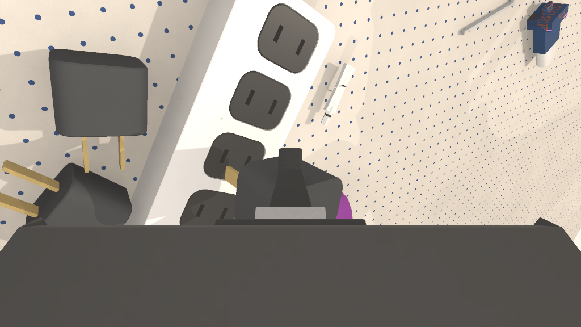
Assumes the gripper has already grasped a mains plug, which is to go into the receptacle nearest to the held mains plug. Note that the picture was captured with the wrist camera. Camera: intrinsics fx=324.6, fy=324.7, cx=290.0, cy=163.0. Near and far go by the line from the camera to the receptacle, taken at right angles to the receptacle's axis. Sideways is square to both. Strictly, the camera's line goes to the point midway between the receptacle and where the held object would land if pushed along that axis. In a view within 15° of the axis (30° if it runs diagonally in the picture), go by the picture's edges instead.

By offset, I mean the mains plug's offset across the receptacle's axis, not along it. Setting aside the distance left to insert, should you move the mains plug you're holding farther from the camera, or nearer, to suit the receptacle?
Farther

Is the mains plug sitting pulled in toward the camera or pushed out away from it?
Pulled in toward the camera, 2.4 mm.

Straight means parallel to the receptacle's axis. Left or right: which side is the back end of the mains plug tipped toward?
Right

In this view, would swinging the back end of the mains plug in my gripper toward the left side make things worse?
No

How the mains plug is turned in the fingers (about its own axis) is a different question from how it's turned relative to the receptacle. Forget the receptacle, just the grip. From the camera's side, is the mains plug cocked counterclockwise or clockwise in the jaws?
clockwise

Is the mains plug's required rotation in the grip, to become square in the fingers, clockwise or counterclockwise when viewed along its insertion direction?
Counterclockwise

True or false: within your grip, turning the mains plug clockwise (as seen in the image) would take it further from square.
True

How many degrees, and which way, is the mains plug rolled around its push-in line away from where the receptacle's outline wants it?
19° counterclockwise.

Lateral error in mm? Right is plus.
-2.2 mm

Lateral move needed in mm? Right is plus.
2.2 mm

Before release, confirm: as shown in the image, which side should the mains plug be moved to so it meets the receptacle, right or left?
Right
